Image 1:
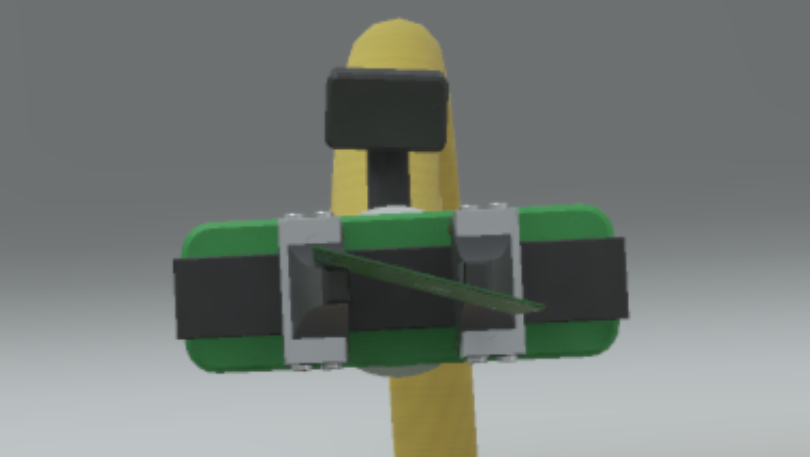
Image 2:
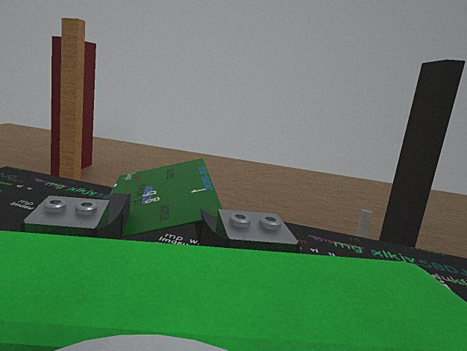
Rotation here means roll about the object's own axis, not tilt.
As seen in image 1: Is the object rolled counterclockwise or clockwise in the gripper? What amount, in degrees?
clockwise, 17°

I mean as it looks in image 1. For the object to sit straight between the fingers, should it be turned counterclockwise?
yes

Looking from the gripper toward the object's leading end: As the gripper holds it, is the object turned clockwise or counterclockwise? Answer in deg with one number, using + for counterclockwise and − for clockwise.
17

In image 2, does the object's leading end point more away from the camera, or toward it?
away

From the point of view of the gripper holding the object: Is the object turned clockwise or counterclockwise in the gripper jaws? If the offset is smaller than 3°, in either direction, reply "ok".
counterclockwise
